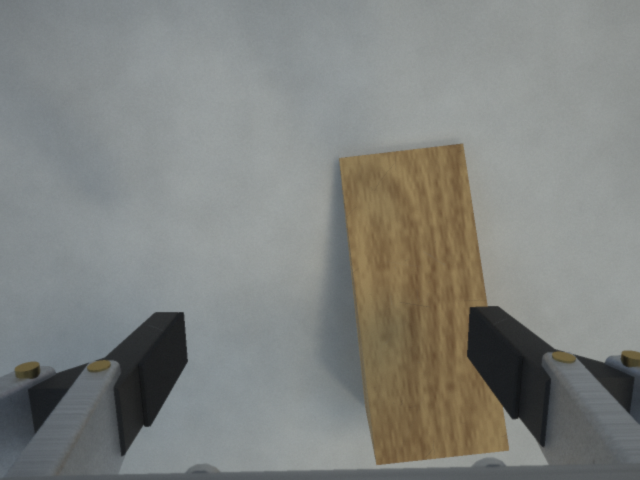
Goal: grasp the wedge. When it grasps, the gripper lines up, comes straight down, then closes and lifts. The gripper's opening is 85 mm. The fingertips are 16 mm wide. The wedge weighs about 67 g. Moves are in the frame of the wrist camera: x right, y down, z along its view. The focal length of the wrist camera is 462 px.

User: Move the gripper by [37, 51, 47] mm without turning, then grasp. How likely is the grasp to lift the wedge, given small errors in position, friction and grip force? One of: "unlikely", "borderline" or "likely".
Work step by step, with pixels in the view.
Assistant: Open fingertips: [313, 438] and [523, 434]
Their height above the table: 20 mm
Way in: clear.
The fingers overlap it by 18 mm from their tips.
Width at the pads: 48 mm
Once gripped, the pads press on it head-on.
Weight: about 67 g
Center of mass: [419, 330], 39 mm horizontally from the middle of where it's gripped
The pads can hold that.
Answer: likely

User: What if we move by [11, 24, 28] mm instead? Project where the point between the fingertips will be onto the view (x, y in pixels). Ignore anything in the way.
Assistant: [356, 383]

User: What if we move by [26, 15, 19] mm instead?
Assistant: [402, 368]

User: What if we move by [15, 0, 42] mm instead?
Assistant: [363, 312]

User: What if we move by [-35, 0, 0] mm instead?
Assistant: [211, 334]
